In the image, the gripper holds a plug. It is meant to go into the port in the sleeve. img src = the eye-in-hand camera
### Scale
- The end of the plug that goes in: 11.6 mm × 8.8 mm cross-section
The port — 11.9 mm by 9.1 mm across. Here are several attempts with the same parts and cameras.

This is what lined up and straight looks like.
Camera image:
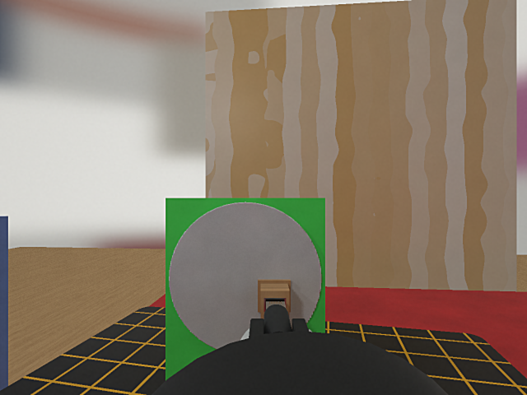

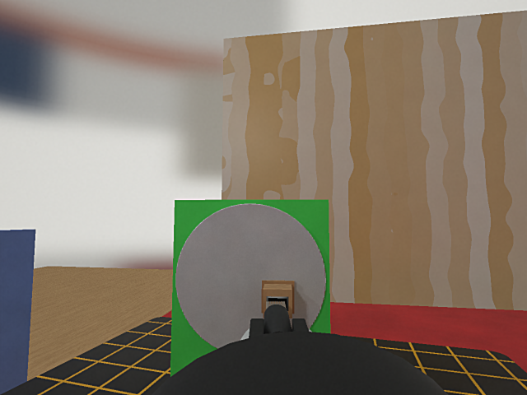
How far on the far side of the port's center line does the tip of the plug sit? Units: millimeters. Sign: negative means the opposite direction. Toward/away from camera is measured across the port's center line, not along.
1.0

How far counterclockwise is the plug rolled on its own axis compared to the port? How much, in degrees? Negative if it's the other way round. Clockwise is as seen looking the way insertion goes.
0

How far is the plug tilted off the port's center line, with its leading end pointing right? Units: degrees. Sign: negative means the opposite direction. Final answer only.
-4
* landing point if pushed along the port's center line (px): [275, 305]

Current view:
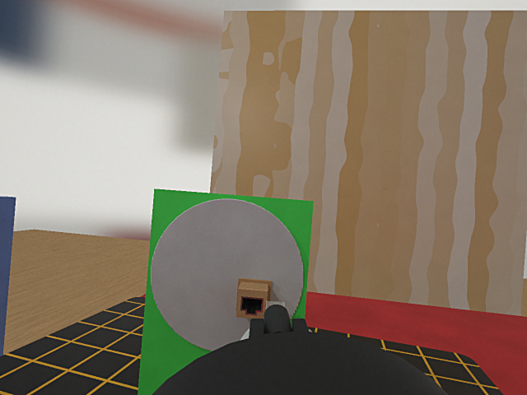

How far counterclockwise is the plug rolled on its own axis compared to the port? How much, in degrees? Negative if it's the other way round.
1

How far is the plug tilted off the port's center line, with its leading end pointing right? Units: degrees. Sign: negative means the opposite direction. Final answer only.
-2
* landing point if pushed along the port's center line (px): [275, 306]

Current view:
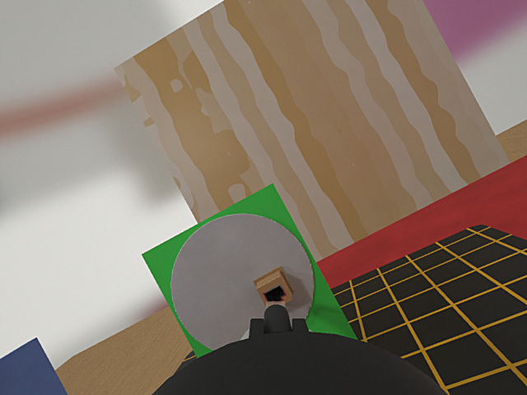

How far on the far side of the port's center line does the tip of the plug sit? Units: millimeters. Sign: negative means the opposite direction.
2.2

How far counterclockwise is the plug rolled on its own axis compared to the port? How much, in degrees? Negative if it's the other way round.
-28

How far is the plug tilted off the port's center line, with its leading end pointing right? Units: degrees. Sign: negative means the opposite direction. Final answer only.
0
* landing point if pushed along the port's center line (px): [274, 297]
